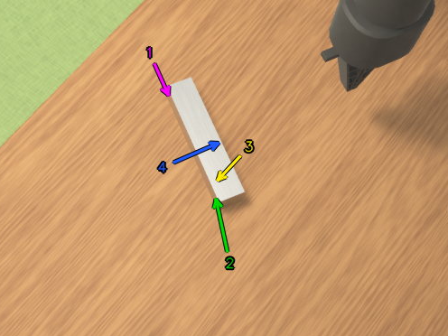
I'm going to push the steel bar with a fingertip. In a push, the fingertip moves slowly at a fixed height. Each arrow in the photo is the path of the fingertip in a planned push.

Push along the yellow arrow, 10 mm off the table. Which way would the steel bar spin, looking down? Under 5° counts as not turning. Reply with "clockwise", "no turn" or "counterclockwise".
clockwise
